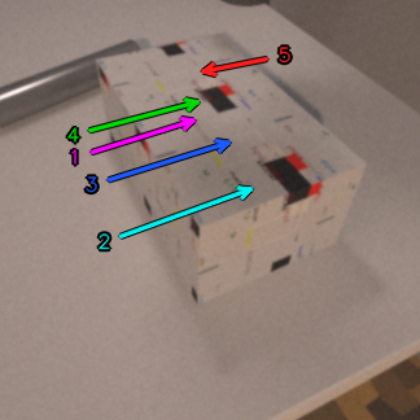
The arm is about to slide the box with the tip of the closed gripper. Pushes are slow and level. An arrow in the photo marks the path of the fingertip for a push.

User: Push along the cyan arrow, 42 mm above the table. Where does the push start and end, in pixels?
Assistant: From (121, 236) to (250, 189)

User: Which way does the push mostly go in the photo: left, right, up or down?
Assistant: right

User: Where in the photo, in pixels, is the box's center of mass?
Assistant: (209, 146)

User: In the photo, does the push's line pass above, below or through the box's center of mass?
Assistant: Below it

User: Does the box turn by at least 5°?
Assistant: Yes.
